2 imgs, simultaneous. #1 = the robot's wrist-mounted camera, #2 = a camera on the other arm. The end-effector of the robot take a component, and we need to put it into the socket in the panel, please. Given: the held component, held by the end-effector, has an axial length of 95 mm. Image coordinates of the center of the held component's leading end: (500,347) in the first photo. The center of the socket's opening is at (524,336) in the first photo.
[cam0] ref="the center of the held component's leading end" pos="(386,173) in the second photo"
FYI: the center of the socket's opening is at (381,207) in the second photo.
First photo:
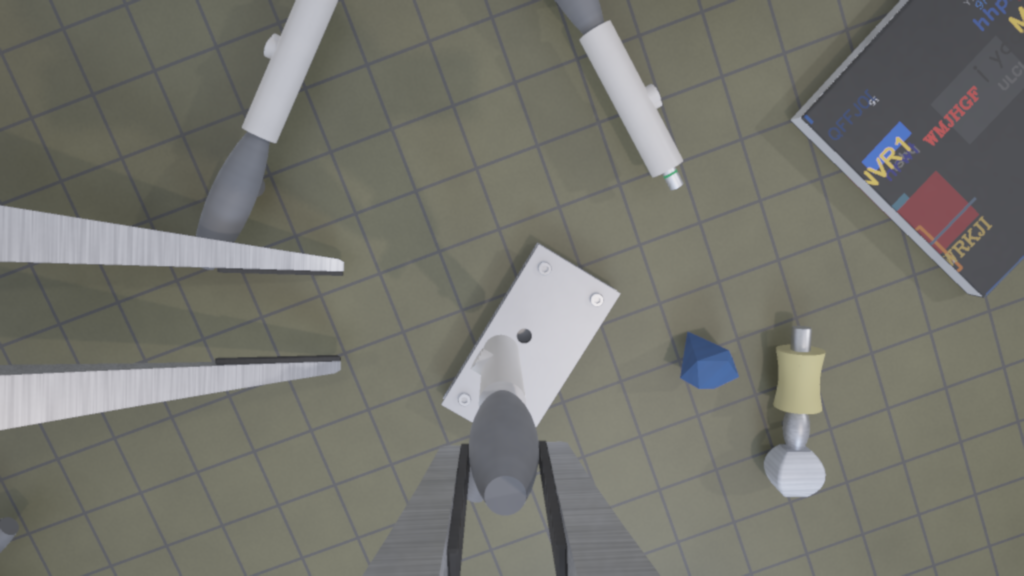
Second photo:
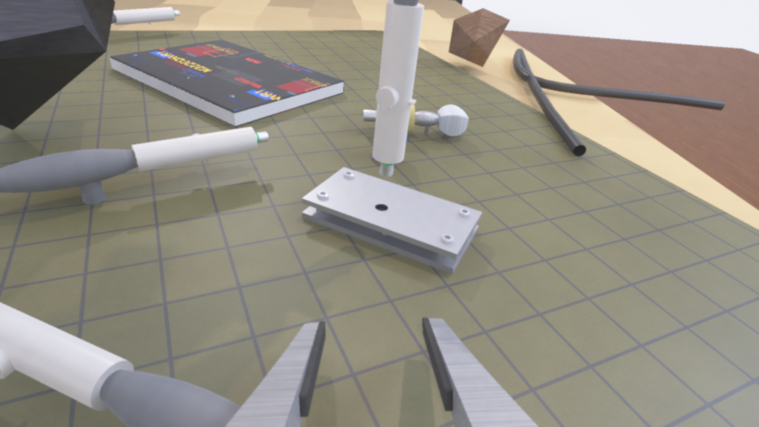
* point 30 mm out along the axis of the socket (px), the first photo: (529,359)
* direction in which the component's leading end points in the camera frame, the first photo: [-0.02, -0.15, 0.99]
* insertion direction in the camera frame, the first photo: [-0.02, -0.15, 0.99]
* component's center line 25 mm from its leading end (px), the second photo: (394,101)
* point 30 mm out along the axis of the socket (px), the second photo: (390,132)
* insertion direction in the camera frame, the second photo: [-0.09, 0.83, 0.55]
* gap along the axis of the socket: 18.5 mm
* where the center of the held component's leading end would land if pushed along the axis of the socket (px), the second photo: (381,219)
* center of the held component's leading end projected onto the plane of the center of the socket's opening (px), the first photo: (500,333)
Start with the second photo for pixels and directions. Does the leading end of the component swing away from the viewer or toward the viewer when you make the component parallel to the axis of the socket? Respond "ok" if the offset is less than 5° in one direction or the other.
ok
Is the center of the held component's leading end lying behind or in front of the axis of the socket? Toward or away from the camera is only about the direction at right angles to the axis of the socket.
in front
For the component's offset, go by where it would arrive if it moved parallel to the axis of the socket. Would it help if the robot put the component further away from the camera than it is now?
Yes
